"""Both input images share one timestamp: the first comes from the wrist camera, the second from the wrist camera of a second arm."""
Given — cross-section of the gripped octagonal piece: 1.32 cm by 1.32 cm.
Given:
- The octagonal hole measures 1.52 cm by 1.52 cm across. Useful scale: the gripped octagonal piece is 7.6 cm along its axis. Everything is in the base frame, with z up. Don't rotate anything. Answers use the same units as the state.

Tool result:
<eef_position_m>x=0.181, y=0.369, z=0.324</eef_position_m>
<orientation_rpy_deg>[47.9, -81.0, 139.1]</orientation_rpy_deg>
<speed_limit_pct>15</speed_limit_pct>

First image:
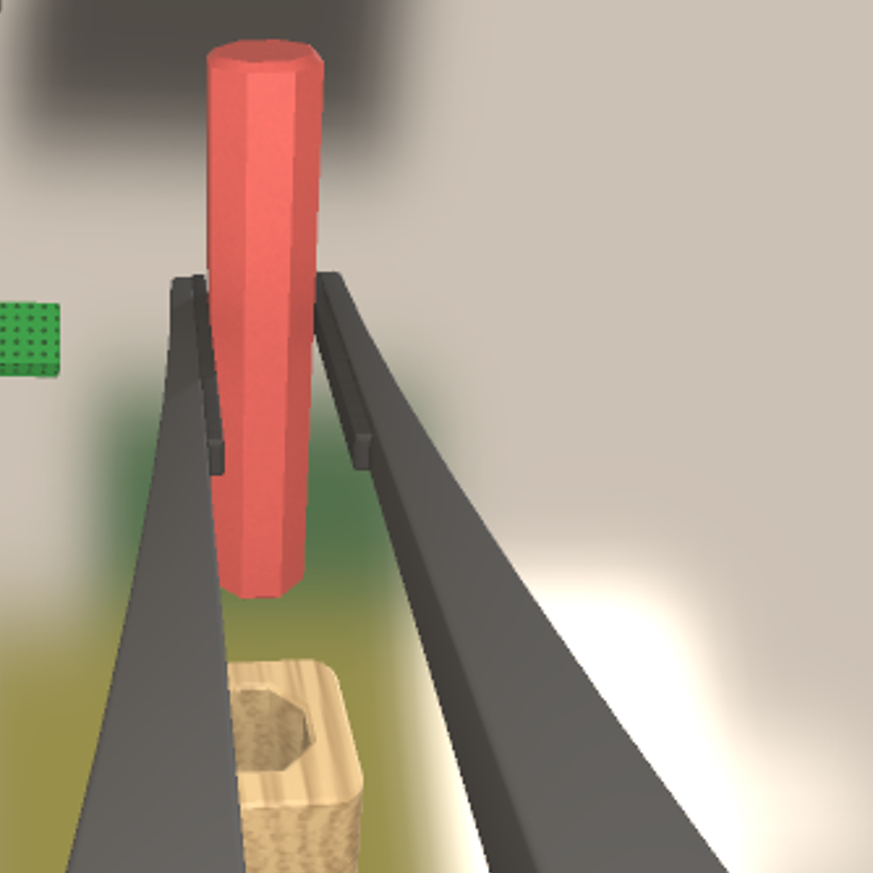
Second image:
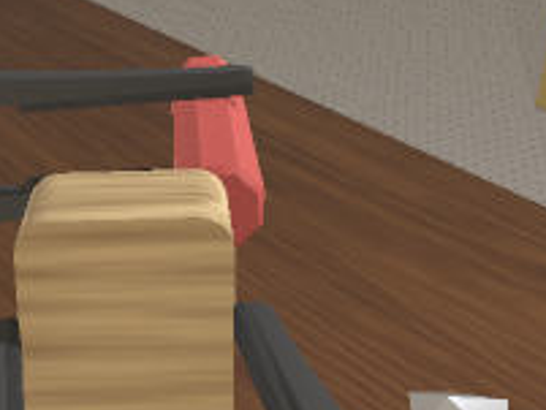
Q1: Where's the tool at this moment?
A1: x=0.181, y=0.369, z=0.324
